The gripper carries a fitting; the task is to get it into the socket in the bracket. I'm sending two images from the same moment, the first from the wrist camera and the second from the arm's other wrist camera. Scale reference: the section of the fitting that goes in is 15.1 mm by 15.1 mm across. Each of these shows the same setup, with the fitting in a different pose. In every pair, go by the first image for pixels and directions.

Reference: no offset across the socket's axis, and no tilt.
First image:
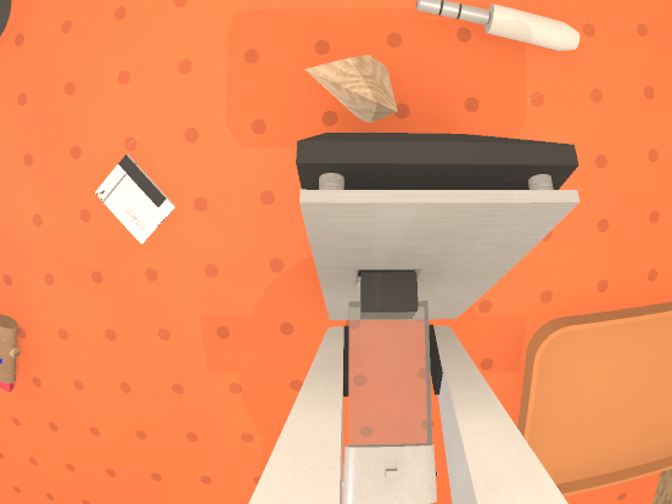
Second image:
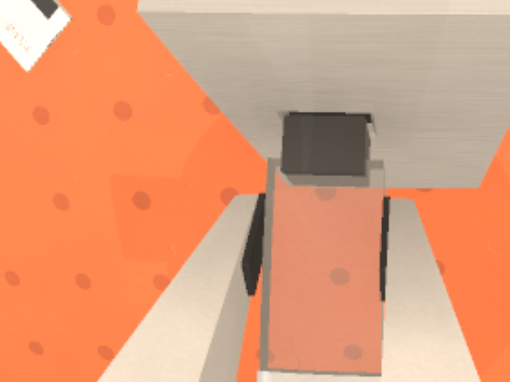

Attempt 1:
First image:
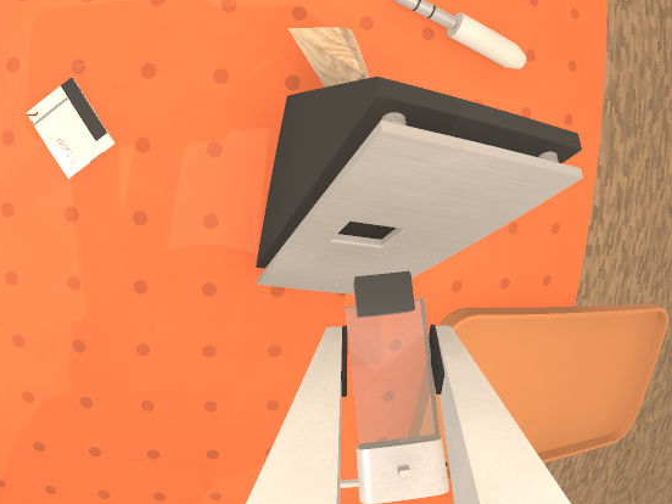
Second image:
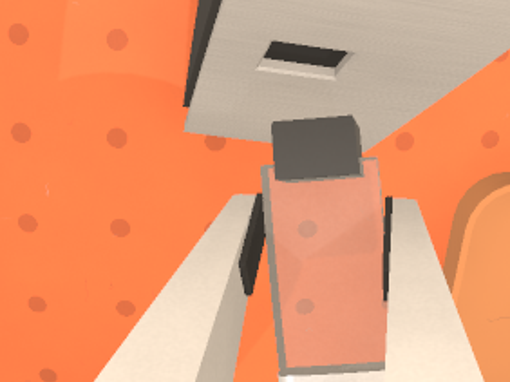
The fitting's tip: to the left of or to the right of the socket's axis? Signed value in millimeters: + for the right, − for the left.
3.5
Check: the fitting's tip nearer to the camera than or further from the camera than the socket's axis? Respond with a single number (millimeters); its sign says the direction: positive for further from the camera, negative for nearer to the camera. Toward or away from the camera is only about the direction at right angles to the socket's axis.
-3.1
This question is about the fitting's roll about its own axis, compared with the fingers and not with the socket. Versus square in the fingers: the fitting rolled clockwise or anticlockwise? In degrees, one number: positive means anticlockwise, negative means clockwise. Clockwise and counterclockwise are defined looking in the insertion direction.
0
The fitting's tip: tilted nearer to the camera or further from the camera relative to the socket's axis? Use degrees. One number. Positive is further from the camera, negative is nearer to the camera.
-9

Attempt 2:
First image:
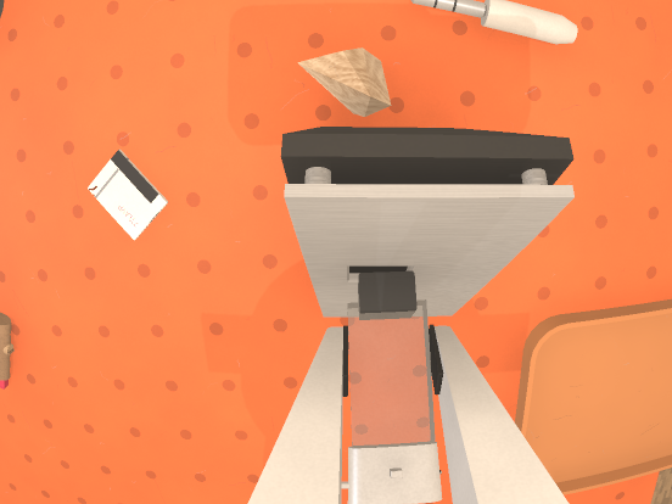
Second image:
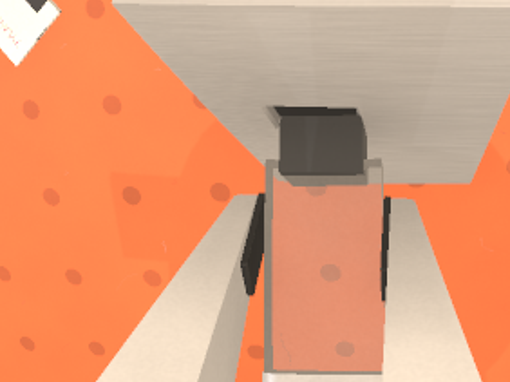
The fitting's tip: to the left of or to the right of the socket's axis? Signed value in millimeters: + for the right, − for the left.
1.6
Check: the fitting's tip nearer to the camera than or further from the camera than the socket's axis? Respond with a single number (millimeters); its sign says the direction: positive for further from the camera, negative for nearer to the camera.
2.8
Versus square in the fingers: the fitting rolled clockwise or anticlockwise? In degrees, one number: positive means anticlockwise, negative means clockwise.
0
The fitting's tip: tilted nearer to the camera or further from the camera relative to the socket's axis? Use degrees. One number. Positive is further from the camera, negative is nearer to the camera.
0

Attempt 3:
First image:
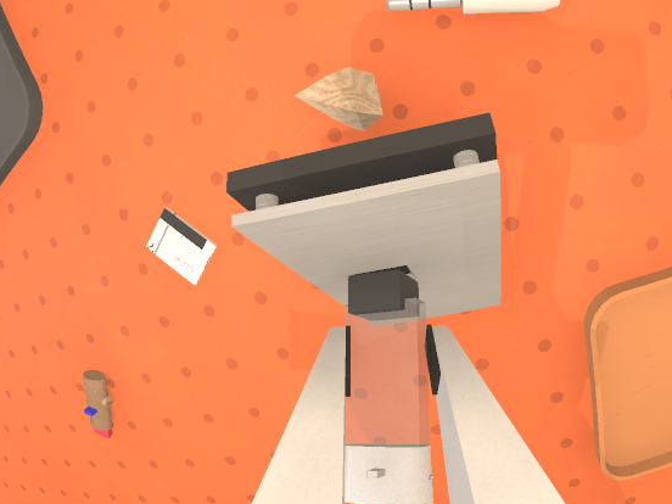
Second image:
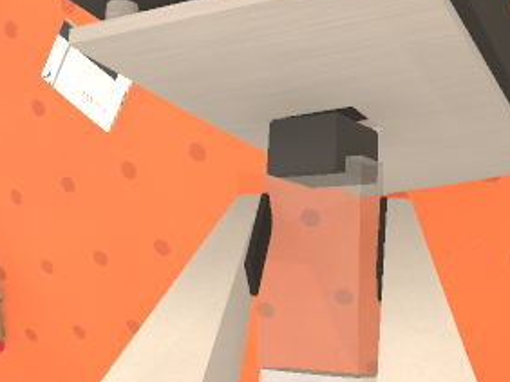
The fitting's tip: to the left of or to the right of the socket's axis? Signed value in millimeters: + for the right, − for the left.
0.4
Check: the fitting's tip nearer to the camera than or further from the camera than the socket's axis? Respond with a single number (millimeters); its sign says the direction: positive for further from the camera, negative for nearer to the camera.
-3.2
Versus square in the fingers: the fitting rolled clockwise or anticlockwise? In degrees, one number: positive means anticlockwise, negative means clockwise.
27
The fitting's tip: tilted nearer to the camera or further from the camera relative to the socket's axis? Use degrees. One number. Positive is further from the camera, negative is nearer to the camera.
-1
